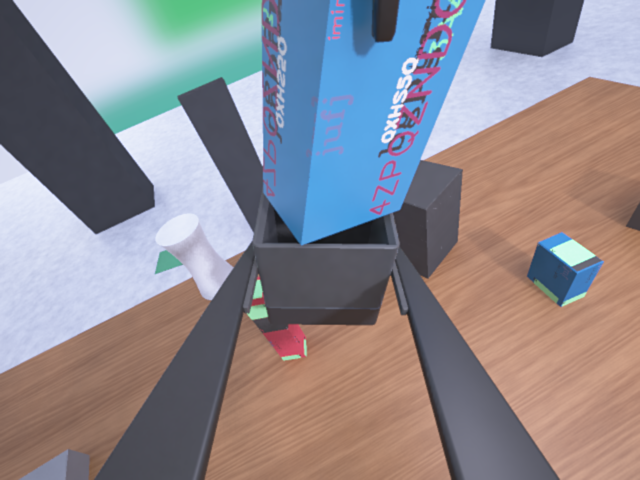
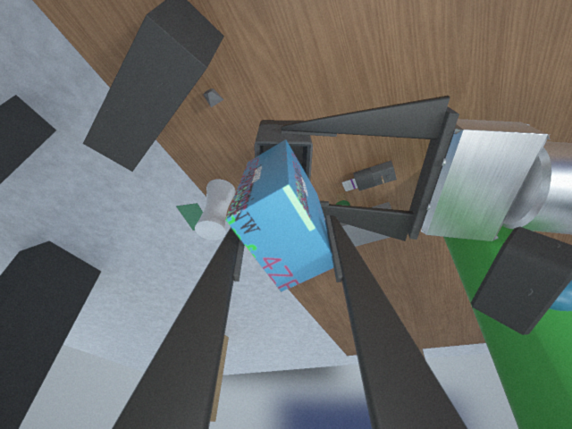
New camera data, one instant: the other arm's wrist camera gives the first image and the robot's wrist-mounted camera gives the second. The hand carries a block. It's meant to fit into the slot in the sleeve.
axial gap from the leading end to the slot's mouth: 4.7 mm
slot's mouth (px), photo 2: (283, 178)
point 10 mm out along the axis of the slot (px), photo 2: (283, 185)
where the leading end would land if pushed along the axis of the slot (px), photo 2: (283, 175)
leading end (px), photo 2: (283, 178)
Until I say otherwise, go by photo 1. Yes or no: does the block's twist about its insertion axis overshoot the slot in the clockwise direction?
No
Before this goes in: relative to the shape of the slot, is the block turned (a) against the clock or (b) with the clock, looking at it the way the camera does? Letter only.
a
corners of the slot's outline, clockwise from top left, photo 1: (270, 184), (379, 186), (390, 241), (261, 239)
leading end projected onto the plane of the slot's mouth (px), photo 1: (331, 210)
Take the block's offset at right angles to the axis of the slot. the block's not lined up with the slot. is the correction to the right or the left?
to the left
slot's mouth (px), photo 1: (325, 210)
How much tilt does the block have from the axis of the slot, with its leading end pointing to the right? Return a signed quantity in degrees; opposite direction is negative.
-6
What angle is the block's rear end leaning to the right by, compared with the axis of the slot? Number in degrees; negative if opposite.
6
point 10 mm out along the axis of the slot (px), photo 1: (326, 190)
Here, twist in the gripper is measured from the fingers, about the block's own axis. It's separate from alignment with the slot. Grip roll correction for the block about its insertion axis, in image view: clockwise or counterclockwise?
clockwise
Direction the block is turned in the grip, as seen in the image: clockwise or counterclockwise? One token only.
counterclockwise
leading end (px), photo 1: (332, 201)
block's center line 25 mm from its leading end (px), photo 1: (343, 142)
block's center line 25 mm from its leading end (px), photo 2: (283, 191)
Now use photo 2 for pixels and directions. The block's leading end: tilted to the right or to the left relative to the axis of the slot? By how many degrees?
0°
